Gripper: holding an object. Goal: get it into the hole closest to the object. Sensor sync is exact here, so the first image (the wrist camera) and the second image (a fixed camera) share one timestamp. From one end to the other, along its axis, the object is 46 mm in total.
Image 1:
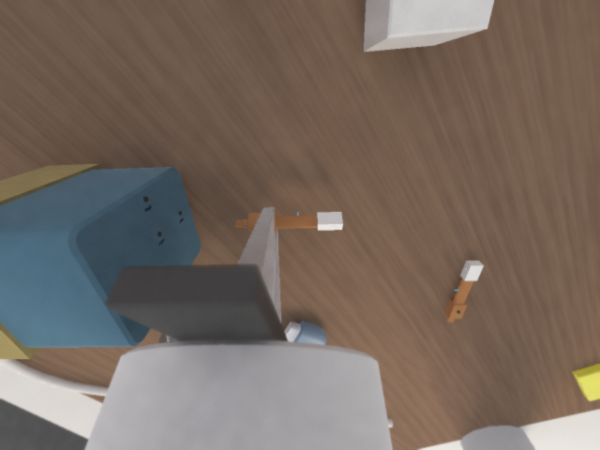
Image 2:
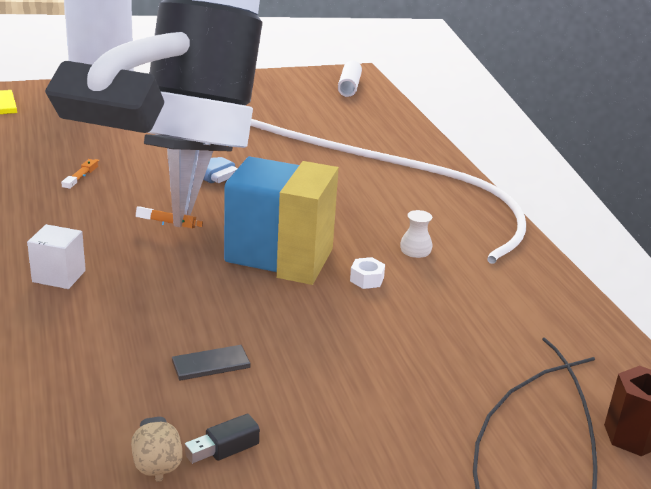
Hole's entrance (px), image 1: [182, 220]
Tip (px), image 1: [236, 223]
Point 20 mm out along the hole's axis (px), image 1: [226, 219]
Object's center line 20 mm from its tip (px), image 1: [281, 222]
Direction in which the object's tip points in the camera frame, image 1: [-1.00, 0.03, 0.04]
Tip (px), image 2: [202, 224]
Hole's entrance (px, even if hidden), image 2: [235, 233]
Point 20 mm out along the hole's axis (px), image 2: [206, 227]
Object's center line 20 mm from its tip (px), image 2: [173, 218]
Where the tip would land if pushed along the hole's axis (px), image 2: [236, 230]
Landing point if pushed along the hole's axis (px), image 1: [182, 224]
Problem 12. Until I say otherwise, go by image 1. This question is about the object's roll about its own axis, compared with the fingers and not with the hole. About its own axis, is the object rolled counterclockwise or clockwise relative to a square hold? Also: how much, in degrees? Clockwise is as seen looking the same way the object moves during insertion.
Unclear from this view: somewhere between 8° clockwise and 42° counterclockwise. I'd look again from closer, or from another side.
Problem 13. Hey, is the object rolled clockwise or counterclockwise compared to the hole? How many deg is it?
Unclear from this view: probably between 10° clockwise and 41° counterclockwise. A closer look or another angle would help.
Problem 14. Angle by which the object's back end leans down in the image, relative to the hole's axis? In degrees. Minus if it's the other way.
0
